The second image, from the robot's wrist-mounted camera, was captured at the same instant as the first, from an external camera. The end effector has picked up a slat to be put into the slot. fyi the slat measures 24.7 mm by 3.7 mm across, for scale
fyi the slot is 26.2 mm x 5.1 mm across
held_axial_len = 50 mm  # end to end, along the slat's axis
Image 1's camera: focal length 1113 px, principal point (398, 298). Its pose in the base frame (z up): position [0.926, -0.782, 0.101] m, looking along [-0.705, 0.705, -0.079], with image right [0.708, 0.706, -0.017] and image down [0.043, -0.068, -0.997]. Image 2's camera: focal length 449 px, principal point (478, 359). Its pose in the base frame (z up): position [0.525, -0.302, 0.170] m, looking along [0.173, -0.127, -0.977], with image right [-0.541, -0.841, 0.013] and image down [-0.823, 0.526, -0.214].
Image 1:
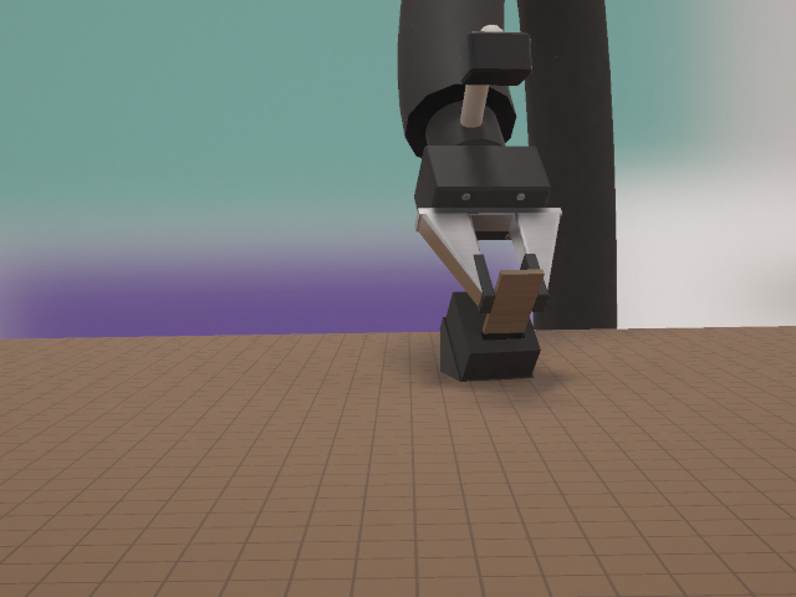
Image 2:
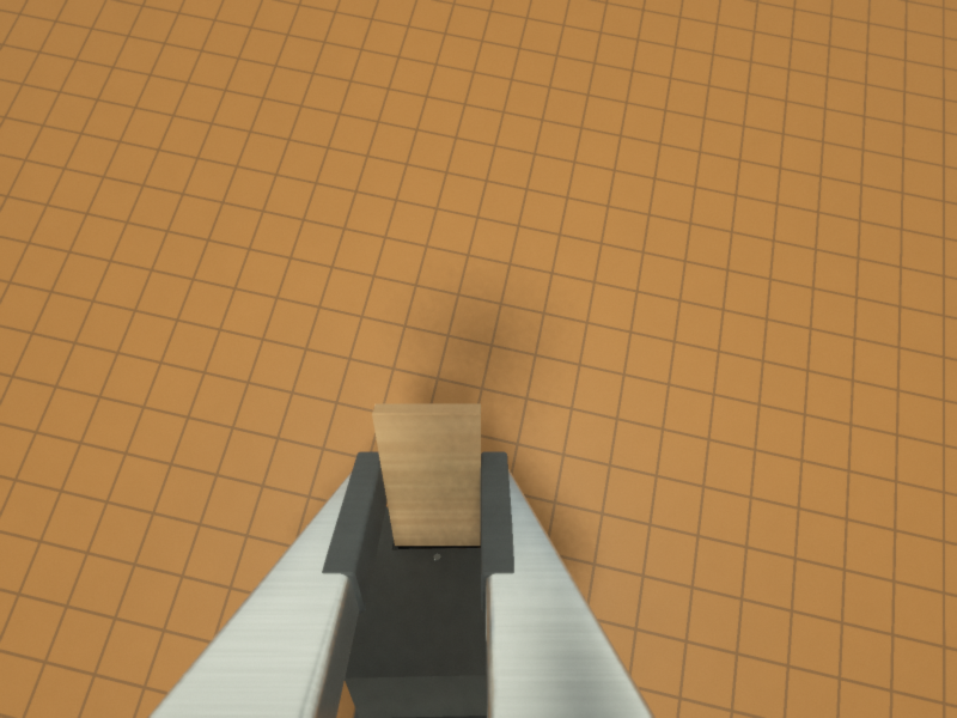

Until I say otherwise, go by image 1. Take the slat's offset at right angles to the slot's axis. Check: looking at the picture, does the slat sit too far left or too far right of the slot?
Too far left
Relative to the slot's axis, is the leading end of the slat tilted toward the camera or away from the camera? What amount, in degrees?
0°
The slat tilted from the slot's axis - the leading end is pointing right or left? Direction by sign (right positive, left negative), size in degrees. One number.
0
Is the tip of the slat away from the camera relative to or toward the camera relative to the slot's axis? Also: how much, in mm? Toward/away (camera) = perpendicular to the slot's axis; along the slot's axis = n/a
away, 1.5 mm
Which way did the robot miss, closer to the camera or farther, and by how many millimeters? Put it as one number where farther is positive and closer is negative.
+1.5 mm
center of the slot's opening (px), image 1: (503, 335)
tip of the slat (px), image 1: (503, 330)
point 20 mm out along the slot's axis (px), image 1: (510, 313)
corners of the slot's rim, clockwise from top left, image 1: (481, 333), (523, 331), (525, 338), (482, 339)
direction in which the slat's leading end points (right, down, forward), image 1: [-0.14, 0.67, 0.73]
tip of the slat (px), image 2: (438, 540)
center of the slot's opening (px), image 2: (438, 539)
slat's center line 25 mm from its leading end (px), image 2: (433, 483)
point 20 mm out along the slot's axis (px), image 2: (434, 495)
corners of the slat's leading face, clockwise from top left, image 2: (396, 535), (480, 535), (480, 546), (394, 546)
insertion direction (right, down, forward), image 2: [0.00, 0.83, 0.56]
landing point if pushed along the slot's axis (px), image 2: (438, 545)
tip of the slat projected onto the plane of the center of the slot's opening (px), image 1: (502, 333)
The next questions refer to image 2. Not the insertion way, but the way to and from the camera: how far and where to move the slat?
1.7 mm farther from the camera
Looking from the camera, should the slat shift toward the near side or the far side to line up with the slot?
Far side
